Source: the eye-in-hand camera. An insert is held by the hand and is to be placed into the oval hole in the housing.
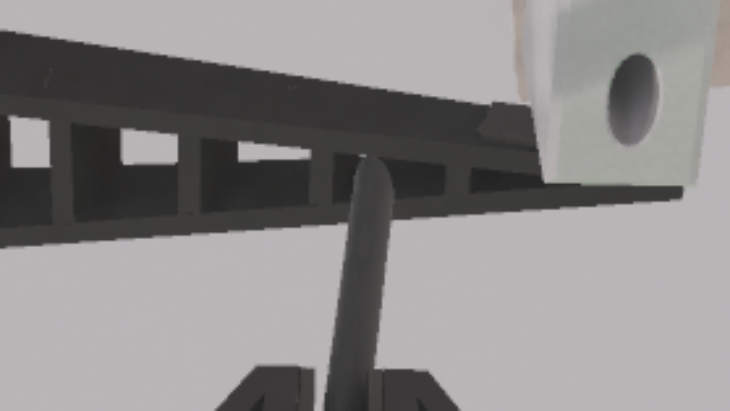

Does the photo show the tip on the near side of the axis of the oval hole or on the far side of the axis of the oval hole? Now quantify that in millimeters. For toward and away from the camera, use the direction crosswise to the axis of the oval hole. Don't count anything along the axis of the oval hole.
1.0 mm to the far side
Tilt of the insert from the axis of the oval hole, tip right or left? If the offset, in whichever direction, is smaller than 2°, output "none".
right
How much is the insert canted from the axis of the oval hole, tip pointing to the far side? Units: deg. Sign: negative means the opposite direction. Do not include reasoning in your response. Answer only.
-11
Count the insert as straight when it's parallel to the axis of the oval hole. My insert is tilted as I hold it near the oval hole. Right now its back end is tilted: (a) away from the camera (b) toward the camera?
a
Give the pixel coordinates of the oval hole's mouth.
(633, 101)
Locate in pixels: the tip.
(374, 187)
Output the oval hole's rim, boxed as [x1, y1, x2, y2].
[608, 55, 659, 146]
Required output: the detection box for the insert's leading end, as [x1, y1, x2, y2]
[360, 156, 388, 217]
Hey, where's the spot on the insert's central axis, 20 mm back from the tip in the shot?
(358, 315)
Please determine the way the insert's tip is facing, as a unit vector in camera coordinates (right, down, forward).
[0.12, -0.65, 0.75]
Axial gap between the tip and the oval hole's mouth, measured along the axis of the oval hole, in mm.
9.7 mm
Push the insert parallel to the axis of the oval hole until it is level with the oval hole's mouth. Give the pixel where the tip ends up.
(374, 147)
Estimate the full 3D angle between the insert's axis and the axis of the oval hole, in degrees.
12
